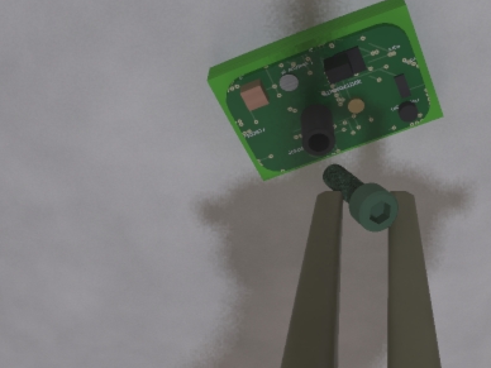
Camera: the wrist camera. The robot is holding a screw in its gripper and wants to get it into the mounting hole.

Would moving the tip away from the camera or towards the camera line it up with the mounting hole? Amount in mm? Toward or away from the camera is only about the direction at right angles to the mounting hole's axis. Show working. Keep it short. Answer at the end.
Tip at (333, 175), mounting hole at (318, 142)
Gap along the axis ≈ 41.4 mm
Pushed straight in, it lands at (323, 91)
Its miss has a component of 50.3 px towards the camera
Scale that way ≈ 2.78 px/mm
Offset = 50.3 / 2.78 = 18.1 mm
=> away, 18.1 mm
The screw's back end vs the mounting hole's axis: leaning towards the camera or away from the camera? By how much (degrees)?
towards, 16°
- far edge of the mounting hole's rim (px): (319, 151)
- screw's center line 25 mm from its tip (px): (378, 211)
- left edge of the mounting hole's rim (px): (308, 143)
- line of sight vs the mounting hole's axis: 34°
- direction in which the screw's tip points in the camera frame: [-0.46, -0.30, 0.83]
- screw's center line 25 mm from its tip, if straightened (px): (342, 245)
